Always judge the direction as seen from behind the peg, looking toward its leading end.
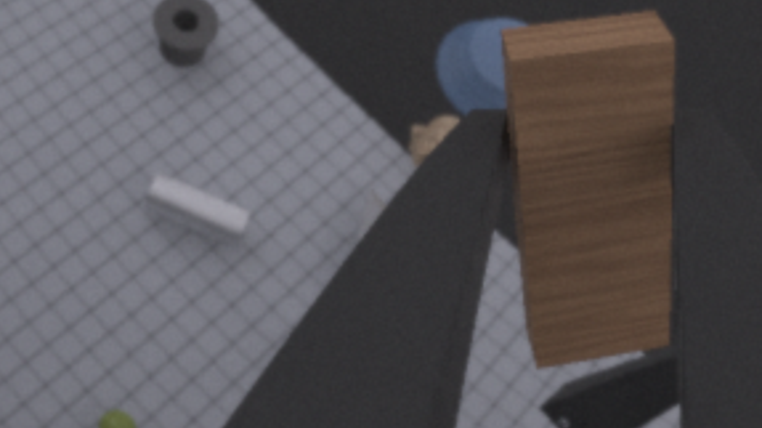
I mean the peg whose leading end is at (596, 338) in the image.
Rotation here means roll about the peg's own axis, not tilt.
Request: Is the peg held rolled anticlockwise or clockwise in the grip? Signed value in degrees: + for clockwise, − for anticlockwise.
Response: -16

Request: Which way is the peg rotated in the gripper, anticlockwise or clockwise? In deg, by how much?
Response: anticlockwise, 16°
